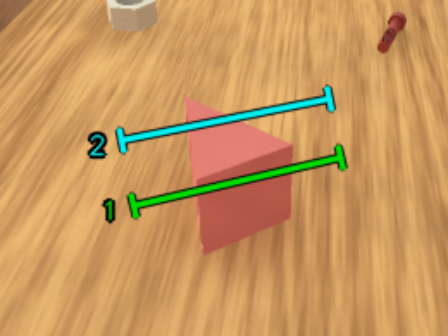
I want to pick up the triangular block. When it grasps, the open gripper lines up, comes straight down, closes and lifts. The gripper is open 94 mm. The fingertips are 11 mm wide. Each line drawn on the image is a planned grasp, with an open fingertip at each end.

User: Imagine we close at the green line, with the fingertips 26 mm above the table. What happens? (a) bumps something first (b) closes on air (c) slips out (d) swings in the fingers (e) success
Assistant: e
